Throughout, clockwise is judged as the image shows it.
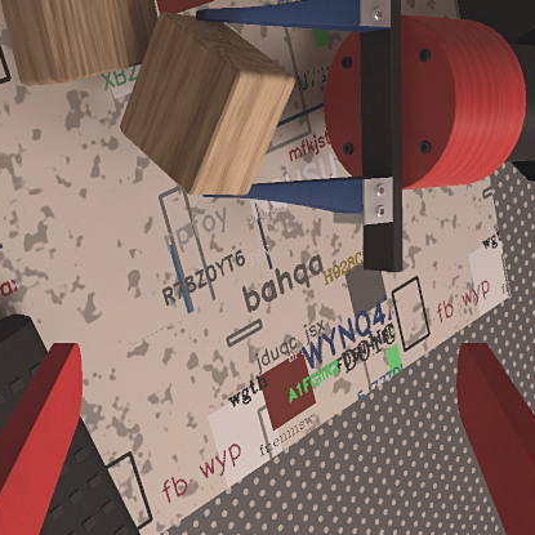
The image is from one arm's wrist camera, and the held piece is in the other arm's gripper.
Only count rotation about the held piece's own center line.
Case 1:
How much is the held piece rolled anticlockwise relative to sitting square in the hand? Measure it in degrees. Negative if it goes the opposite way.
-31
